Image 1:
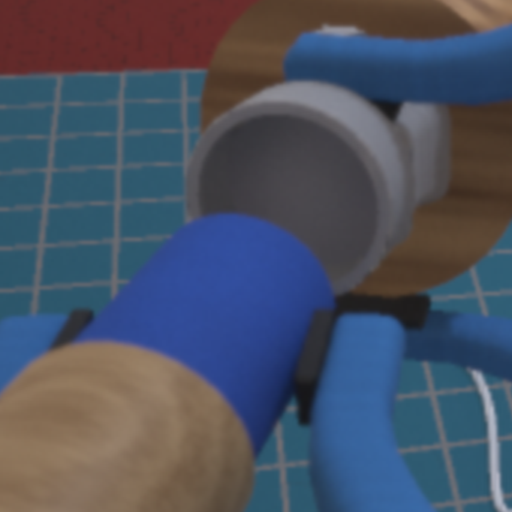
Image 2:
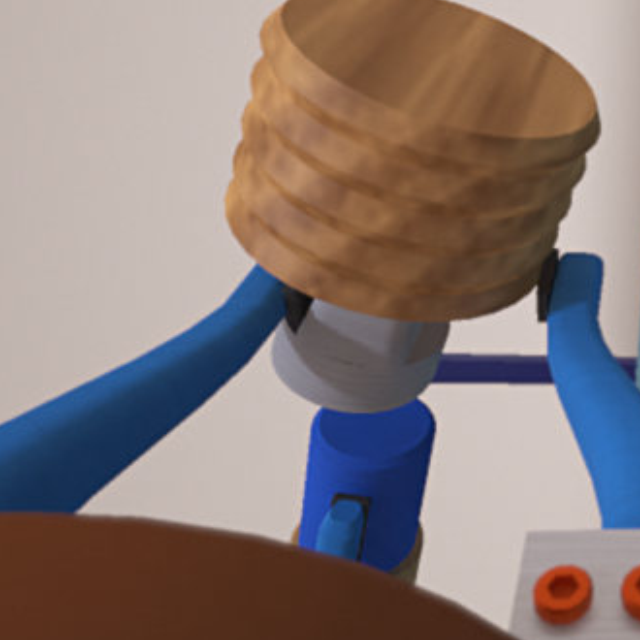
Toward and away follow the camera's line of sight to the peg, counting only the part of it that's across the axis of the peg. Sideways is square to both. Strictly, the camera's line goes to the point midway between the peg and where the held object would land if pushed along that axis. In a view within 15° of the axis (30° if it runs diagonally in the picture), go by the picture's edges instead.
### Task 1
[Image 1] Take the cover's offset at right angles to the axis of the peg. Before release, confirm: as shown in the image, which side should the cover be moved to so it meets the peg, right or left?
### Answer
Right
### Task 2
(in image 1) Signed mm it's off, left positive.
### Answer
3 mm
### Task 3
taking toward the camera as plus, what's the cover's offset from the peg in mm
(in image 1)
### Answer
+4 mm
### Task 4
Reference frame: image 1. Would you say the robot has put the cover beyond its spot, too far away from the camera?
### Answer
No
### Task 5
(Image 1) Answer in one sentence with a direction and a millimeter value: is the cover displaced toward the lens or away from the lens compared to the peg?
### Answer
It is displaced 4 mm toward the lens.
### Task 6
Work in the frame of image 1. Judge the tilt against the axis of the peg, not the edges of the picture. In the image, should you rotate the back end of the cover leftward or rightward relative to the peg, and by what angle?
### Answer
Leftward, 5.5°
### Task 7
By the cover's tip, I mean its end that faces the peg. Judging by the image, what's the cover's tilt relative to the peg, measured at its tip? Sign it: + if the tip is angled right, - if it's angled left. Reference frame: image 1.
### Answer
-5.5°
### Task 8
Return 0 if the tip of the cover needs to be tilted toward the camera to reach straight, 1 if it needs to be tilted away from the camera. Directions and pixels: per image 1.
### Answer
1
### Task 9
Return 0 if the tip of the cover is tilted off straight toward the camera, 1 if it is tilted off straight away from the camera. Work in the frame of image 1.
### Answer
0
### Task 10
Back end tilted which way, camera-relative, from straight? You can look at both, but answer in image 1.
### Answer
Away from the camera.
